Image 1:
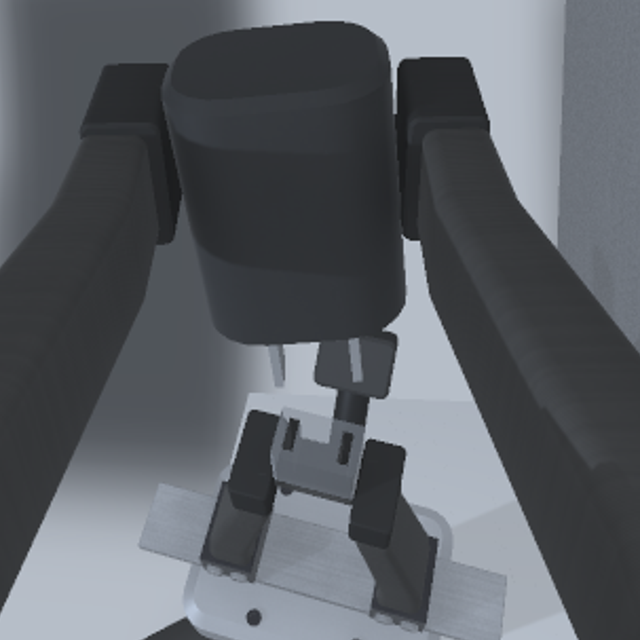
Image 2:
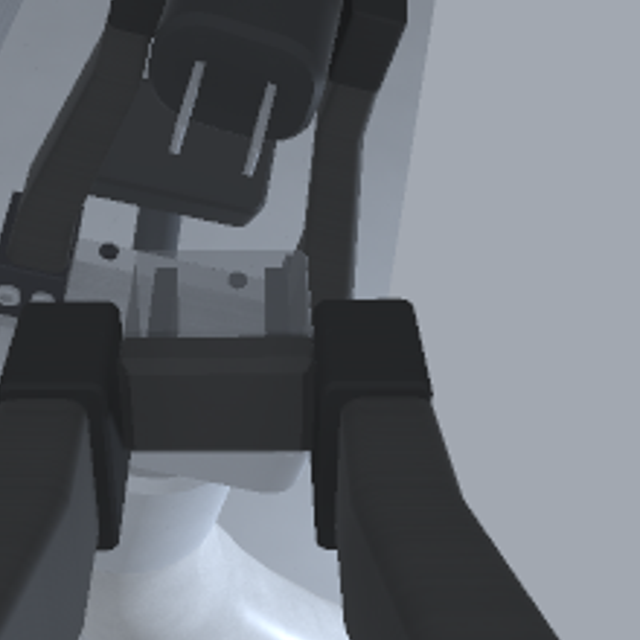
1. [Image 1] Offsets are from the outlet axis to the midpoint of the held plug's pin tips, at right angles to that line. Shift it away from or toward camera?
Away
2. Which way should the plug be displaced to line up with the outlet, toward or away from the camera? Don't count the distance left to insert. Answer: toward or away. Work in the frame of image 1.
away
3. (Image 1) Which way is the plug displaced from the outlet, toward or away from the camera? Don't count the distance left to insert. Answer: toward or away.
toward
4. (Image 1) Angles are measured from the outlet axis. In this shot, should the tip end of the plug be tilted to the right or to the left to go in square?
It should be tilted to the left.
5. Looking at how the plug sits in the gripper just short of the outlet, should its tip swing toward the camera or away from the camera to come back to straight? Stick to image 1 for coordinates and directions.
Its tip should swing 21.8° away from the camera.
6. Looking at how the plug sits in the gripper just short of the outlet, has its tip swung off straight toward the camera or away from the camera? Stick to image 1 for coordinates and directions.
Its tip has swung 21.8° toward the camera.
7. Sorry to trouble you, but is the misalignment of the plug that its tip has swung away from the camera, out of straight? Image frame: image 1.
No
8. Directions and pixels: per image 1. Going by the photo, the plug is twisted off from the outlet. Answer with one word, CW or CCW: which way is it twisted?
CCW
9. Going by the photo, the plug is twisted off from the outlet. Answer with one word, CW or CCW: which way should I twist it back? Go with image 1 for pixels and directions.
CW
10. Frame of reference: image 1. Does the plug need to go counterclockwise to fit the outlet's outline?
No
